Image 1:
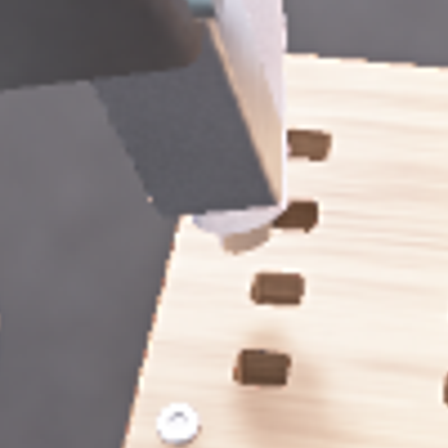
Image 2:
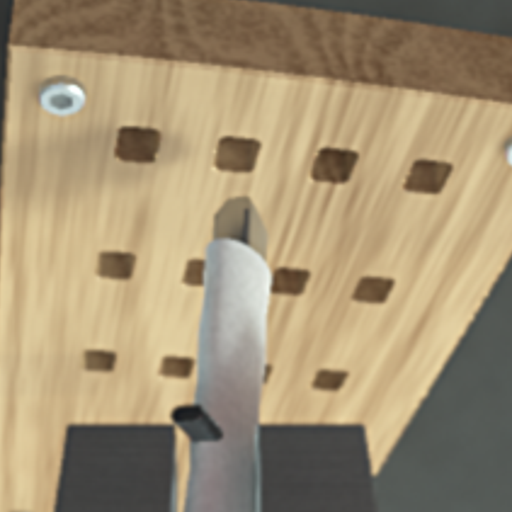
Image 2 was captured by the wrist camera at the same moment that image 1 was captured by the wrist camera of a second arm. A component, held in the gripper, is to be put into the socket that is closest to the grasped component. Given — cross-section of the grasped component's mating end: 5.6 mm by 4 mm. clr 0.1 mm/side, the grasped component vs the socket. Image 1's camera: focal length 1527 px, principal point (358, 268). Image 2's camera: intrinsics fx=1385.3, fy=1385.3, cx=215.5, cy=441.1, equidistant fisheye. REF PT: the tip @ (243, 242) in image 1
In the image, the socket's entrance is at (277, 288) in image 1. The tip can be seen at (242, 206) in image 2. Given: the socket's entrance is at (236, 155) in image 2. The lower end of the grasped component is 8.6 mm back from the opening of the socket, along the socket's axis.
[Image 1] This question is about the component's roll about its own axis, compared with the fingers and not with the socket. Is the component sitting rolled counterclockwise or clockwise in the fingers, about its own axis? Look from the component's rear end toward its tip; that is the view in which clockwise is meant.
Counterclockwise

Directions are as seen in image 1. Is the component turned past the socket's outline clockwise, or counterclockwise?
counterclockwise
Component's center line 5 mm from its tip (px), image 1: (242, 217)
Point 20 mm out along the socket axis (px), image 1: (263, 182)
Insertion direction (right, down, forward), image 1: [0.02, 0.55, 0.84]
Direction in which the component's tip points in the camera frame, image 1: [-0.03, 0.49, 0.87]
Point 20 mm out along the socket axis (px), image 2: (236, 322)

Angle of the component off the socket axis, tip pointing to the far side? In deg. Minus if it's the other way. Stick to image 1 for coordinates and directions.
4

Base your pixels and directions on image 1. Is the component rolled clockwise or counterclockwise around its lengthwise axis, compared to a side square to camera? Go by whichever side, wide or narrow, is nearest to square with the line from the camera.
Counterclockwise
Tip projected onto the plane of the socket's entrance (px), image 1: (250, 285)
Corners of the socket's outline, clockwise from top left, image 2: (220, 135), (262, 140), (252, 174), (211, 170)
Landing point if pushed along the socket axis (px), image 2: (242, 136)

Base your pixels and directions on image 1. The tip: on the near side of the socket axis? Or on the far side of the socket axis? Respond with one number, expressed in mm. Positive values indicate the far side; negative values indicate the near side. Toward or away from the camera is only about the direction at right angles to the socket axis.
1
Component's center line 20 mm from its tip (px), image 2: (228, 391)

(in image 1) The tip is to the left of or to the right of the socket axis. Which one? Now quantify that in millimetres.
3 mm left

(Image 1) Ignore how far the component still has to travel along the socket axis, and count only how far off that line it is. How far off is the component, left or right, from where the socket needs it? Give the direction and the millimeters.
3 mm left

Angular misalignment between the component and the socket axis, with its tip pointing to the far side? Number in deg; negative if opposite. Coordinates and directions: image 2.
-3

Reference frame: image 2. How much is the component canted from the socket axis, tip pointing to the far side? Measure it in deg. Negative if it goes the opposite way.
-3
